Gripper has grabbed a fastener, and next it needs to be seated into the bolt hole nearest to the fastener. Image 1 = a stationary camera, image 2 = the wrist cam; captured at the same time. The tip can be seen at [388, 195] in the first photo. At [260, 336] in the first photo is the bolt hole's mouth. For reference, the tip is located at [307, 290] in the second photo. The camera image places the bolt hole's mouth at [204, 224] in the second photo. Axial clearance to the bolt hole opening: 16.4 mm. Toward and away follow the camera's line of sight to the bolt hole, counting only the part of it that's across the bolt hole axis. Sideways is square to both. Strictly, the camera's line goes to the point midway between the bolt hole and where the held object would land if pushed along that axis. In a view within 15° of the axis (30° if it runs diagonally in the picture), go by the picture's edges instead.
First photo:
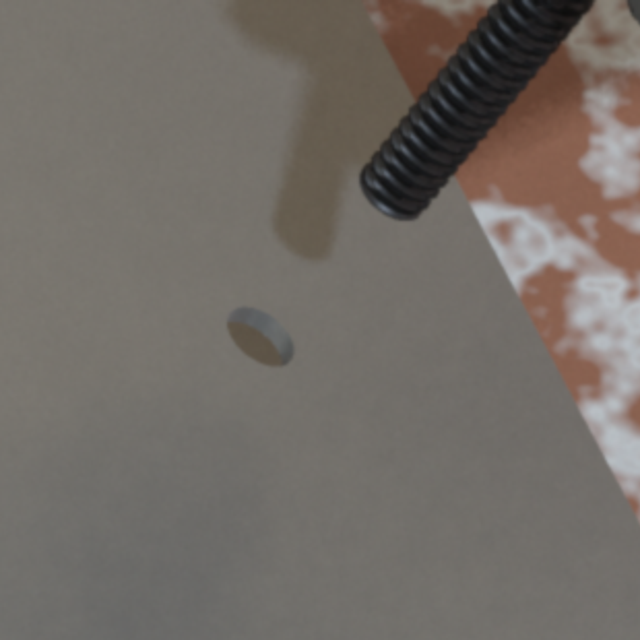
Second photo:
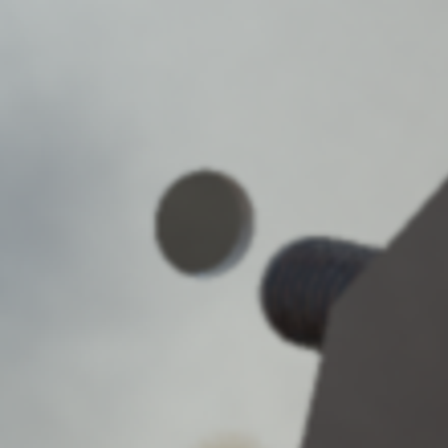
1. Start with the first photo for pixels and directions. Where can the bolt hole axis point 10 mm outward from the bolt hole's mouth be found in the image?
[325, 255]
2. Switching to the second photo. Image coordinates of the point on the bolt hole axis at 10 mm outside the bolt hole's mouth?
[276, 238]
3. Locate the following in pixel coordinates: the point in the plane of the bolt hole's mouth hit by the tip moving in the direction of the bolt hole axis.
[186, 261]
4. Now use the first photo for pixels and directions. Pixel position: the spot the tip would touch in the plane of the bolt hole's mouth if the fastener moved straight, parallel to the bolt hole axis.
[279, 331]
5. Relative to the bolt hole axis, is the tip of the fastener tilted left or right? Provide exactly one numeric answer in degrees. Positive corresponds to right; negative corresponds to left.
0
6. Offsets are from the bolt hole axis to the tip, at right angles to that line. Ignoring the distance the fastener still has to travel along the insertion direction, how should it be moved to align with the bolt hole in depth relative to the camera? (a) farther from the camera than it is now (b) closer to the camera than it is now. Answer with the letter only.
b
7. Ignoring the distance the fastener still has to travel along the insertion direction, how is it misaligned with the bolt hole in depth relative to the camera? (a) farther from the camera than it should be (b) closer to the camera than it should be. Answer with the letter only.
a
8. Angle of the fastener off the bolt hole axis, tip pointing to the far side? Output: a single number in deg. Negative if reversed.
0
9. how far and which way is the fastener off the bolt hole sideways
1 mm right
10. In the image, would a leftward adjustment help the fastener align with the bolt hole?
Yes
